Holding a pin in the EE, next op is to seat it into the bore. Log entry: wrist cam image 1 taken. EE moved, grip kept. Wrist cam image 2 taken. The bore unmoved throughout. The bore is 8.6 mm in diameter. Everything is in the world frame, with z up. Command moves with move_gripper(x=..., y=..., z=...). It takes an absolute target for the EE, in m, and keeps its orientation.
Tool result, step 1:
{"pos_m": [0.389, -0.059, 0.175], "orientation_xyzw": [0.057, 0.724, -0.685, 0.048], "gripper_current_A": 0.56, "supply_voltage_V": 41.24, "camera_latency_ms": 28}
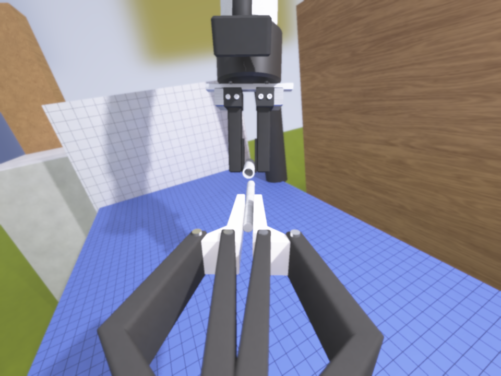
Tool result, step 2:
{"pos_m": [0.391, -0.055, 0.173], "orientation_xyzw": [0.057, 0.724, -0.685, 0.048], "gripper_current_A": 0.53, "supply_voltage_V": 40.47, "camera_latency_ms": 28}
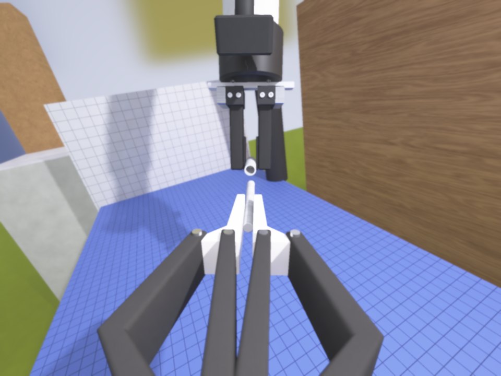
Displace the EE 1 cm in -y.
move_gripper(x=0.391, y=-0.065, z=0.173)
